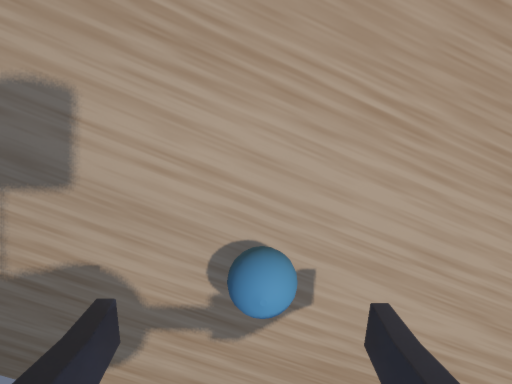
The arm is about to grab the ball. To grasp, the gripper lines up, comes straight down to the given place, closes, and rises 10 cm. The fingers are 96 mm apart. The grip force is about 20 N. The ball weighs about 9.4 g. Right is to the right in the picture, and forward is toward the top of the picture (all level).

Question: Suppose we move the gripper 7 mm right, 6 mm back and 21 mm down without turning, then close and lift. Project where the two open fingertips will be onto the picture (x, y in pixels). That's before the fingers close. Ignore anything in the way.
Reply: (153, 301) and (367, 305)

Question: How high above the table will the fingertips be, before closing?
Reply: 17 mm

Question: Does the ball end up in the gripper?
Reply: Yes

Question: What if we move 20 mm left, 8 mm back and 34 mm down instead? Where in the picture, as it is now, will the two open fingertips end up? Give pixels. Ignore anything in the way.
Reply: (105, 290) and (303, 293)

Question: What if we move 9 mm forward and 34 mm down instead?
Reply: (143, 258) and (344, 262)
